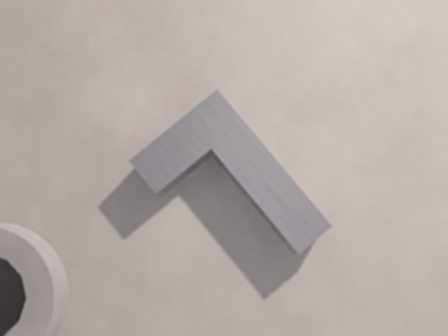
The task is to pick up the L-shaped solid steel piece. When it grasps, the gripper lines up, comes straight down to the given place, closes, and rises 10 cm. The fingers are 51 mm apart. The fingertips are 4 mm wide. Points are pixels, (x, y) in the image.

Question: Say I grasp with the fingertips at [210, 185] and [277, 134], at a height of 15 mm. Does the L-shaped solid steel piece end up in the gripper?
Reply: Yes.
